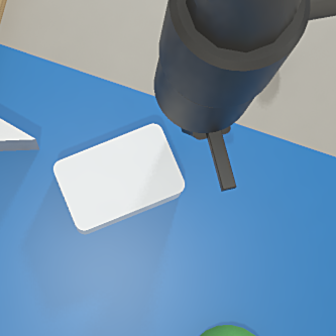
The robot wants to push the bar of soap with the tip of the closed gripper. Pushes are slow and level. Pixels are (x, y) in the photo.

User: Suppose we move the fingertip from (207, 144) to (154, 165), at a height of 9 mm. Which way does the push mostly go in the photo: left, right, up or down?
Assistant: left

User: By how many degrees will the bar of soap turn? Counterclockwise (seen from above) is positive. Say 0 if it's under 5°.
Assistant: 0
